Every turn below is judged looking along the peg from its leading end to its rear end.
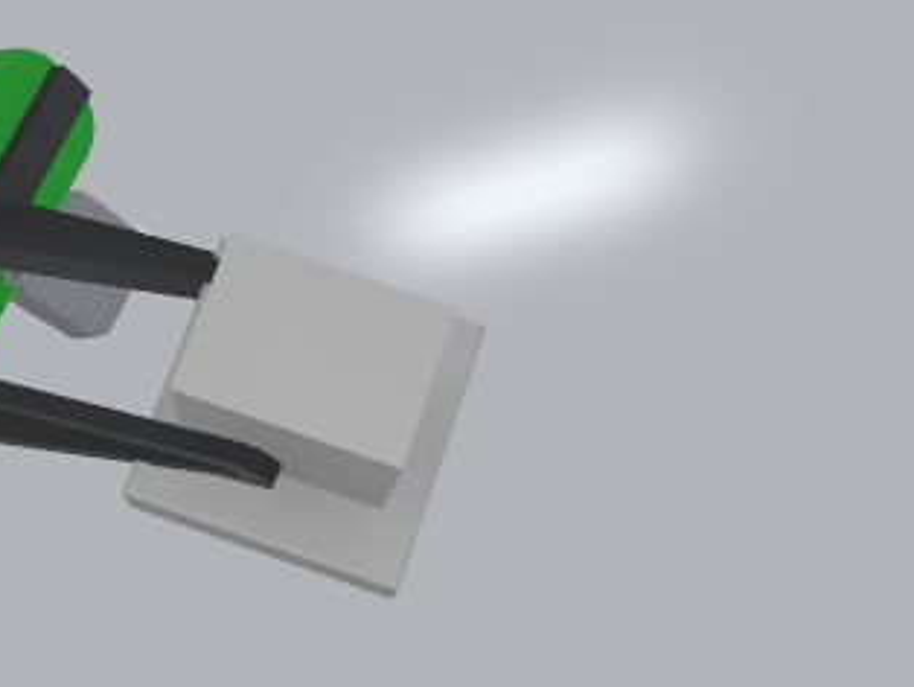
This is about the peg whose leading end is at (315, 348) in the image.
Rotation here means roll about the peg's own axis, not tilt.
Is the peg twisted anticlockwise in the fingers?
yes

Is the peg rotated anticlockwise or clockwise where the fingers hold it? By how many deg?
anticlockwise, 5 deg
